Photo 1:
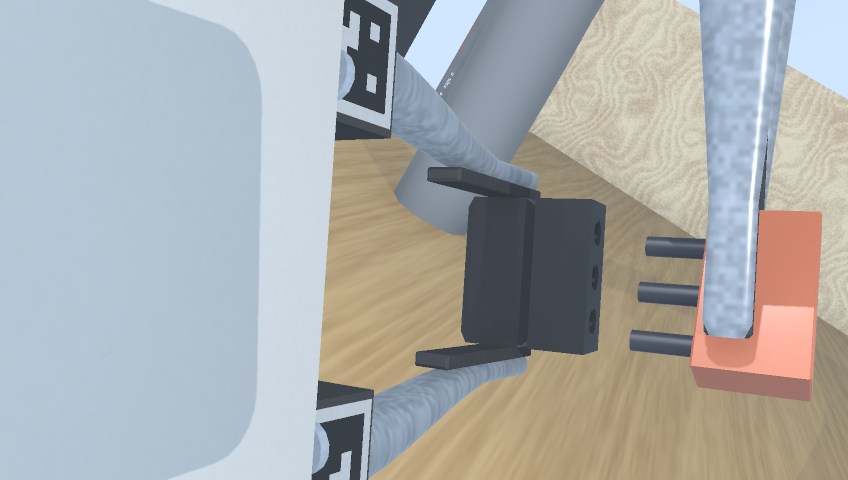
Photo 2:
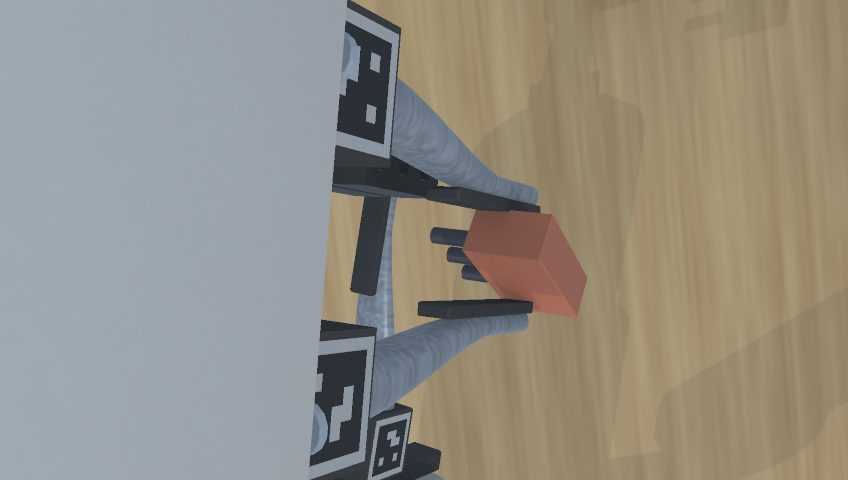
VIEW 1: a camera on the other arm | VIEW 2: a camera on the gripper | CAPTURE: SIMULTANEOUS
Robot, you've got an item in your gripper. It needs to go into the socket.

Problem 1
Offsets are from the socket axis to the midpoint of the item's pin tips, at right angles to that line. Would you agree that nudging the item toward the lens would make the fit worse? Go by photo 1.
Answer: Yes
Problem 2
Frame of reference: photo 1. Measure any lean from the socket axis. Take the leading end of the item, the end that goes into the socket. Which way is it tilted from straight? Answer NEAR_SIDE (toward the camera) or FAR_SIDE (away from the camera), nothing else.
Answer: FAR_SIDE
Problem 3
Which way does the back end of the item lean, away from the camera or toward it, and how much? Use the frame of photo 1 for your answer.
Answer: Toward the camera, 2 degrees.
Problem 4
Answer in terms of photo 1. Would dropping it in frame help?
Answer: No
